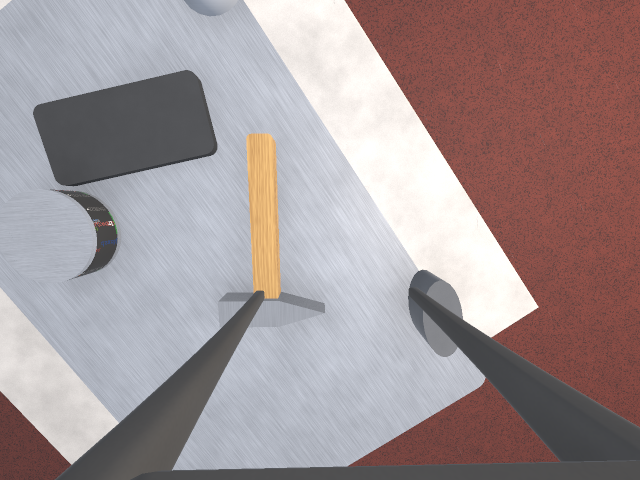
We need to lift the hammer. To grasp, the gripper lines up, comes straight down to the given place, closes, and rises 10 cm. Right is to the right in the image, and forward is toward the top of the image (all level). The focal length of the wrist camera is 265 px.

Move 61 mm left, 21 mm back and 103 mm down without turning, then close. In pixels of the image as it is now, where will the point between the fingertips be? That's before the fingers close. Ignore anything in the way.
(270, 280)

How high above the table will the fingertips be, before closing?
7 mm

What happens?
It's held firmly, and lifts cleanly.
